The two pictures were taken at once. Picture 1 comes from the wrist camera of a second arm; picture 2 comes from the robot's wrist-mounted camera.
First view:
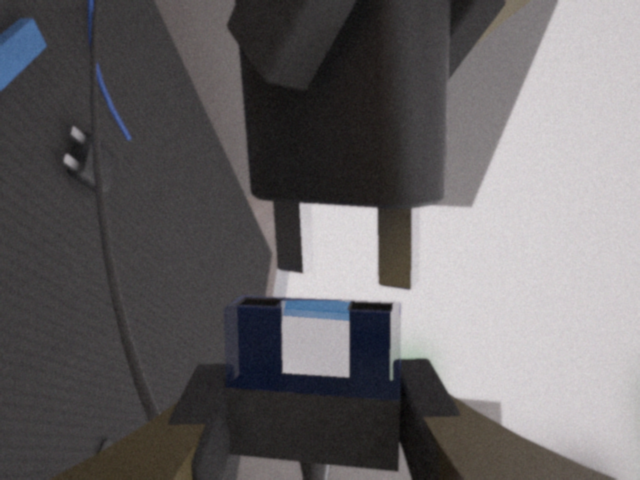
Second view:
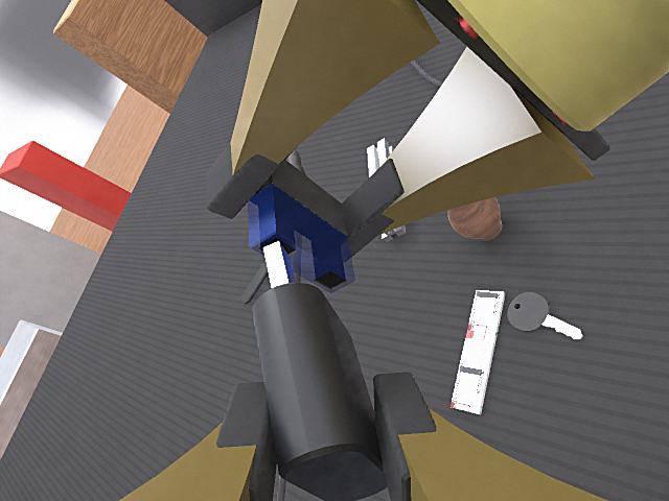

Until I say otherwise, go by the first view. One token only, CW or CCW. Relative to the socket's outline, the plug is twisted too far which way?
CW

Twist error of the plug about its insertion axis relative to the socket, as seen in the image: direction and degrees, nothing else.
clockwise 20°

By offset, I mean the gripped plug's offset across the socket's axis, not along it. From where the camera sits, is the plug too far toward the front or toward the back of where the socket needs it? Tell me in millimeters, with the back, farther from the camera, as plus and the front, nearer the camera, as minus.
-0.9 mm

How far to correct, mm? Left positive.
5.8 mm

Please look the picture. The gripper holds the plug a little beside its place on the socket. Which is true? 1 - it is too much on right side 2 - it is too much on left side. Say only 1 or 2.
1

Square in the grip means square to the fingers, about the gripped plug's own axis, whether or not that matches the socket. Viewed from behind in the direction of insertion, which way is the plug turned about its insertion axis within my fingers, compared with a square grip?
Anticlockwise

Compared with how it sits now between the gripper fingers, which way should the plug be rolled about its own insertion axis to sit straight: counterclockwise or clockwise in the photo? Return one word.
clockwise

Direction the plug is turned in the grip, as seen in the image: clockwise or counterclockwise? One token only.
counterclockwise

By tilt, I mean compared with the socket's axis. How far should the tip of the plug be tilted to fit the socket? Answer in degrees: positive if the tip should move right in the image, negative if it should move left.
-2°

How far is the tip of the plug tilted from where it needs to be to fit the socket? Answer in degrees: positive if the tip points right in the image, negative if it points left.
+2°

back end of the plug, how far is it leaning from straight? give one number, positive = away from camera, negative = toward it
-8°

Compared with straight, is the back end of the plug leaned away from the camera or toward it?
Toward the camera
